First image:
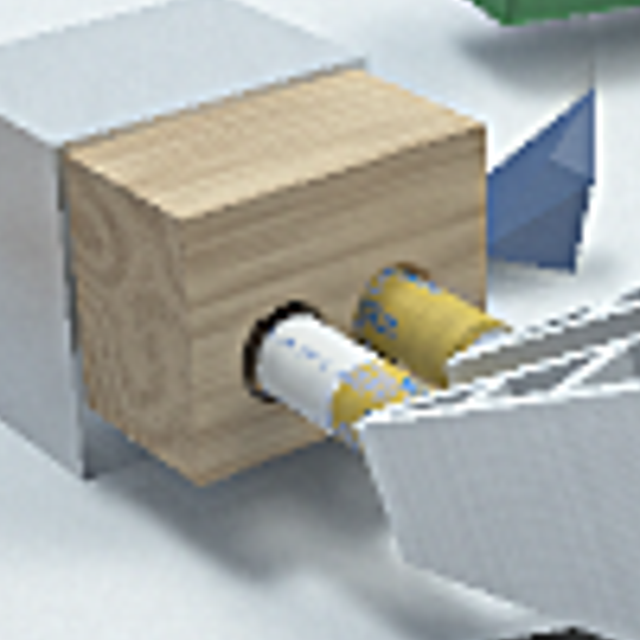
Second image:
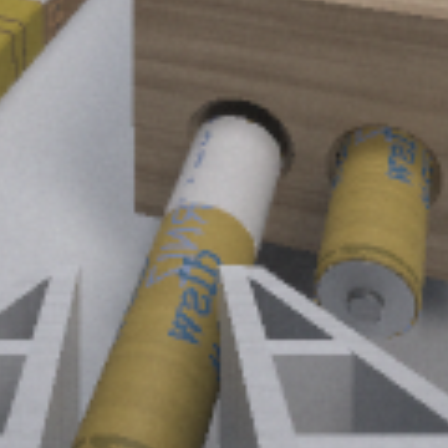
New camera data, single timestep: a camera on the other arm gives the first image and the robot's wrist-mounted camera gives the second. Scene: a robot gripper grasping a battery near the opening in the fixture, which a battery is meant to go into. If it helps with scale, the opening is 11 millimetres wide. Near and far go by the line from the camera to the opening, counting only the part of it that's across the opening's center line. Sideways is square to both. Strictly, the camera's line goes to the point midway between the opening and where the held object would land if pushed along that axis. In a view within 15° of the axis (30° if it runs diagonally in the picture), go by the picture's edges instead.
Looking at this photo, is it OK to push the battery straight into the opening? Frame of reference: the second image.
Yes. It's lined up and straight, so push it straight in.
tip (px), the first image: (290, 355)
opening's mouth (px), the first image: (284, 352)
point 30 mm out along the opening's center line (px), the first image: (439, 446)
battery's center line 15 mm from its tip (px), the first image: (365, 401)
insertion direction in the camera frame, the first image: [-0.61, -0.32, 0.73]
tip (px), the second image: (238, 151)
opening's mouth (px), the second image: (239, 144)
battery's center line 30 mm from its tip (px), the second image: (167, 360)
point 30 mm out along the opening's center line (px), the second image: (170, 349)
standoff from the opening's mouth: 0.0012 m
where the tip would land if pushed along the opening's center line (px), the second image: (240, 145)
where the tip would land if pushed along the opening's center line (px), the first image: (285, 352)
